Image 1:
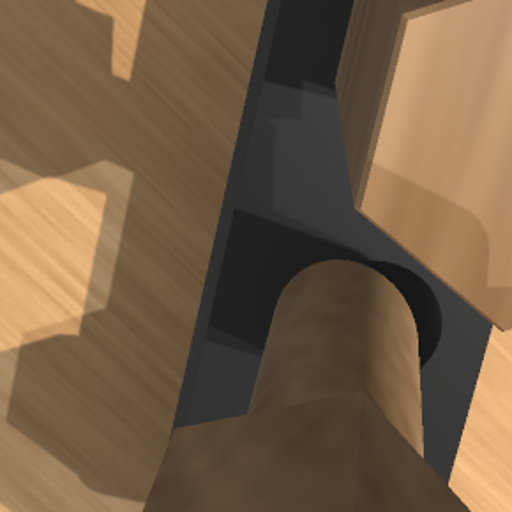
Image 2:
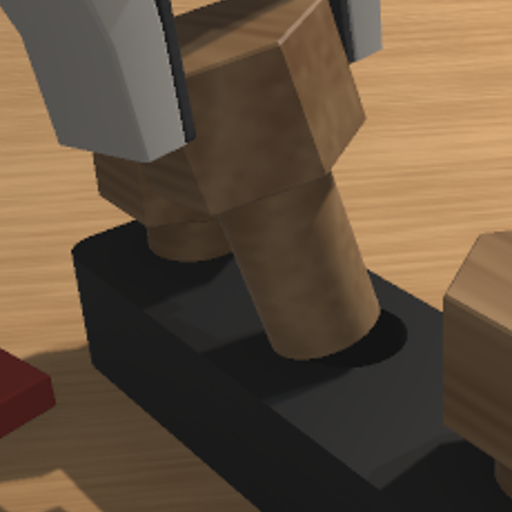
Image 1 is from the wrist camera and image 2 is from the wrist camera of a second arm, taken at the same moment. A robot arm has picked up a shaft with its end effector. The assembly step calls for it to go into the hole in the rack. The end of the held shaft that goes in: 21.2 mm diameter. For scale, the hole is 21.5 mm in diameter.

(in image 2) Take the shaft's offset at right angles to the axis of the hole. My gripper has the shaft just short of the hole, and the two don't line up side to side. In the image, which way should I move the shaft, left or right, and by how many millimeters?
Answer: Right, 4.8 mm

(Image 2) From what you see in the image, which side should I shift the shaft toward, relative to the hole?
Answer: The right

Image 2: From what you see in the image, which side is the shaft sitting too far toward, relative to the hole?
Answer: The left

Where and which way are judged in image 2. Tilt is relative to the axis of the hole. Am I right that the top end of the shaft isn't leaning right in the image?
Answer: Yes

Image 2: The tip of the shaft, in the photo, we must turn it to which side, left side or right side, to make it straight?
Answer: left

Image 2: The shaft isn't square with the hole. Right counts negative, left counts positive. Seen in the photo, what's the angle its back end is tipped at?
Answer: 14.8°

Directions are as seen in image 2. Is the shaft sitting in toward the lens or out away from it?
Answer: in
